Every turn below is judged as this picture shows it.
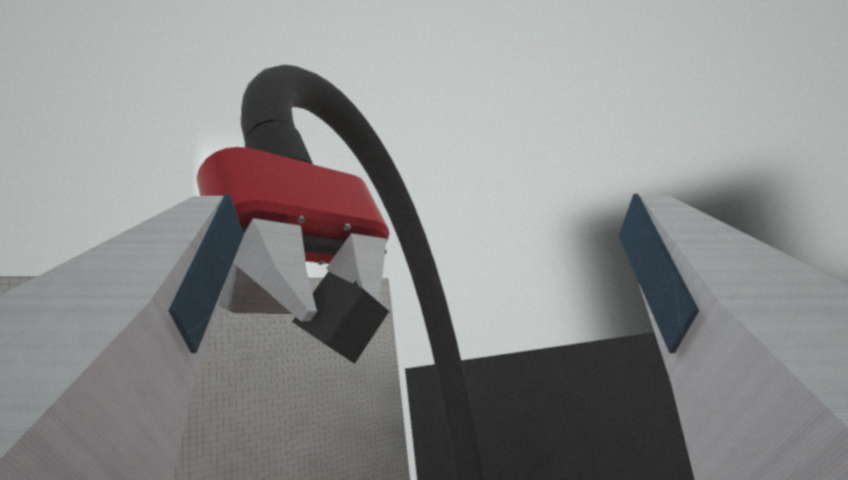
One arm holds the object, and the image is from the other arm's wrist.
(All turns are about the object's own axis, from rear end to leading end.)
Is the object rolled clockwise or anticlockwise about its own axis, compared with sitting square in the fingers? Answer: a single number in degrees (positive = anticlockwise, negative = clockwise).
-28
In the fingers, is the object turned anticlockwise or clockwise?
clockwise
